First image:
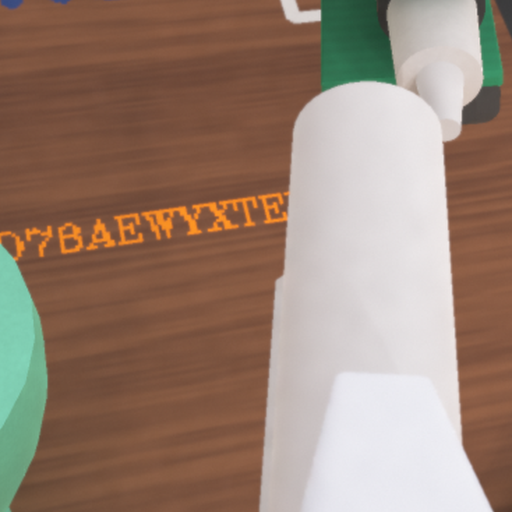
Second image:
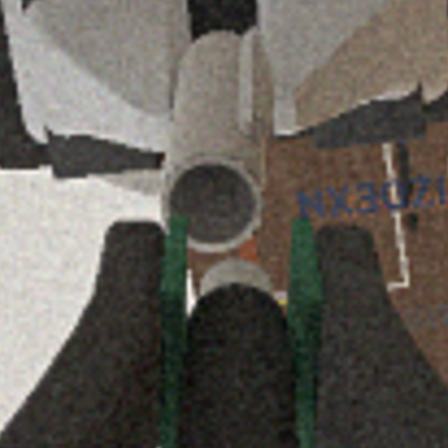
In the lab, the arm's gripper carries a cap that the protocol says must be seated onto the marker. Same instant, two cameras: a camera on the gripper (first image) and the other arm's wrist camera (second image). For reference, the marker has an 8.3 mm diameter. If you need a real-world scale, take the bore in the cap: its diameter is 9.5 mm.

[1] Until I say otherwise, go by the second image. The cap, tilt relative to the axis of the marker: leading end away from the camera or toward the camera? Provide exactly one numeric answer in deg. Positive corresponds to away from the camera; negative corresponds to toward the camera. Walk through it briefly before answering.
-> Leading end at x=211, y=204
50 mm back along its center line: x=221, y=77
If it were straight, that would be at x=214, y=89
The difference has a component of 11.7 px toward the camera
At about 7.04 px/mm, that's 11.7 / 7.04 = 1.7 mm
Its back end leans asin(1.7 / 50) = 2° that way, so its leading end points away from the camera
Final answer: 2
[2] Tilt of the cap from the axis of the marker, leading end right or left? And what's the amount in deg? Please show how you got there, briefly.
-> Leading end at x=211, y=204
50 mm back along its center line: x=221, y=77
If it were straight, that would be at x=214, y=89
The difference has a component of 7.1 px right
At about 7.19 px/mm, that's 7.1 / 7.19 = 1.0 mm
Its back end leans asin(1.0 / 50) = 1° that way, so its leading end points left
Final answer: left, 1°
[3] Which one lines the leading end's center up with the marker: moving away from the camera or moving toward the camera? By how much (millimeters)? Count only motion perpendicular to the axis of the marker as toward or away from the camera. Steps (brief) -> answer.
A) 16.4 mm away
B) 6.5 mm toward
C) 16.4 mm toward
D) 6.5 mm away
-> The second image: leading end at x=211, y=204, marker at x=235, y=269
The first image: leading end at x=367, y=135, marker at x=445, y=130
Let g be the gap along the axis, d the offset away from the second image's camera, and s the offset to the right in the second image
s ≈ -2.6 mm
In the second image it looks 7.2 mm out along the axis: 0.36 g - 0.93 d - 0.02 s = 7.2
In the first image it looks -0.3 mm out along the axis: 0.67 g + 0.07 d + 0.73 s = -0.3
Solving: g = 3.1 mm, d = -6.5 mm
Final answer: D
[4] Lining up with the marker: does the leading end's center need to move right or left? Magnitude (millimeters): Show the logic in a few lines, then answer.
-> Leading end at x=211, y=204, marker at x=235, y=269
Gap along the axis ≈ 3.0 mm
Pushed straight on, it lands at x=211, y=213
Its miss has a component of 24.3 px left
Scale that way ≈ 9.31 px/mm
Offset = 24.3 / 9.31 = 2.6 mm
Final answer: right, 2.6 mm
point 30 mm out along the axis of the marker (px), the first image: x=483, y=443
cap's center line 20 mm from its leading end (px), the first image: x=367, y=340
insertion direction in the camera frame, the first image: [-0.03, -0.69, 0.72]
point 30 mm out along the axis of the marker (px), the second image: x=233, y=184
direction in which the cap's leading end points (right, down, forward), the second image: [-0.03, 0.41, -0.91]
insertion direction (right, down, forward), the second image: [-0.01, 0.38, -0.92]
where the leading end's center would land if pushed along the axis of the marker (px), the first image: x=366, y=110
